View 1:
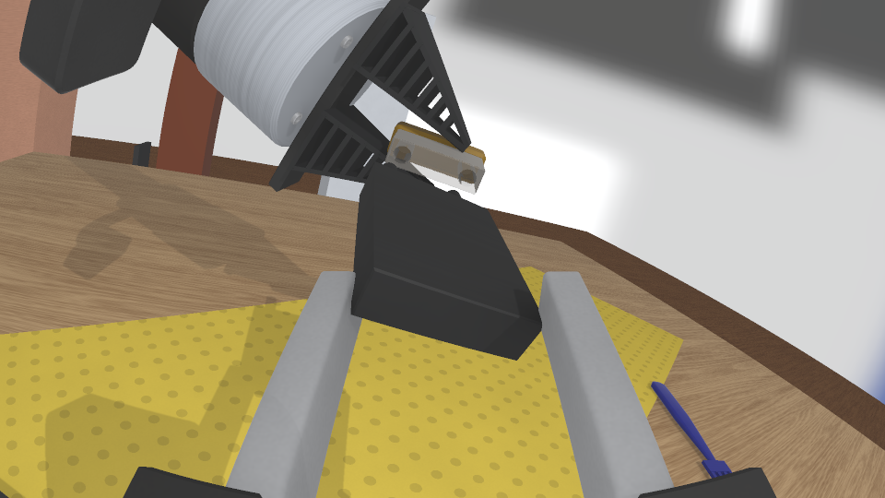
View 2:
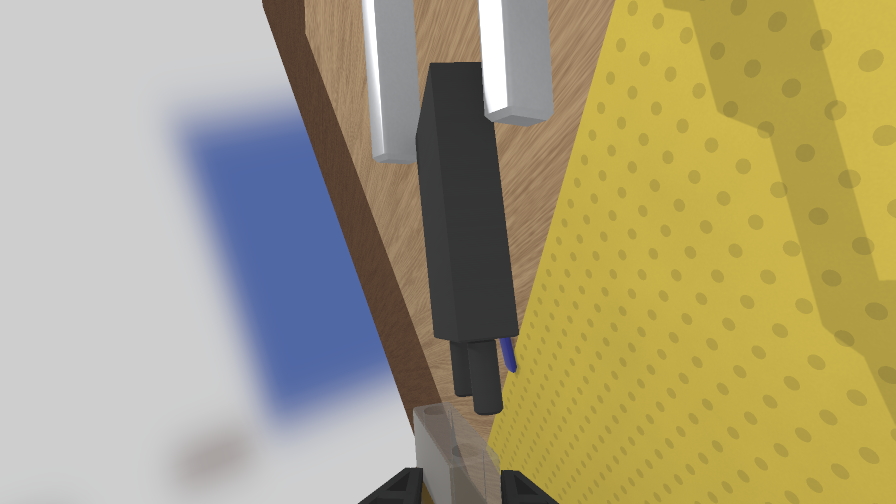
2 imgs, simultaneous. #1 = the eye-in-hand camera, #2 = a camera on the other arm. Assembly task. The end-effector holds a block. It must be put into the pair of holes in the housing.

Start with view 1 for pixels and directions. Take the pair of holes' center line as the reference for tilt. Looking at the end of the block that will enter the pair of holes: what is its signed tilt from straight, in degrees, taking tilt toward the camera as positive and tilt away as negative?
2°
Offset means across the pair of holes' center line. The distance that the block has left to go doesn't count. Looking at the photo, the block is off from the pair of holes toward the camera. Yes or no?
No
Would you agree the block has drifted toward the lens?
No
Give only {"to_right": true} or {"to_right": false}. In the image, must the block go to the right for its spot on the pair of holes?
{"to_right": true}
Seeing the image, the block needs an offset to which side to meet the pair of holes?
The right
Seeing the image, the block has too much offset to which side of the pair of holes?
The left
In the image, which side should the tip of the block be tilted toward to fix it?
Right
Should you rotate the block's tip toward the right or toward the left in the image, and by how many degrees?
Toward the right, 10°
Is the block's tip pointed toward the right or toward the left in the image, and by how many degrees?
Toward the left, 10°
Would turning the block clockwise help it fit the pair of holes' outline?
No.
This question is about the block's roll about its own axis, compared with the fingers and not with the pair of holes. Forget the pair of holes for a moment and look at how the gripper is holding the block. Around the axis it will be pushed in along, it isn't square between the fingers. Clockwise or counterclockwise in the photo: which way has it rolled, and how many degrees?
clockwise, 28 degrees
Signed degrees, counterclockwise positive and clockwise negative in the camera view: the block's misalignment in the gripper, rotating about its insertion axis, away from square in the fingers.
-28°
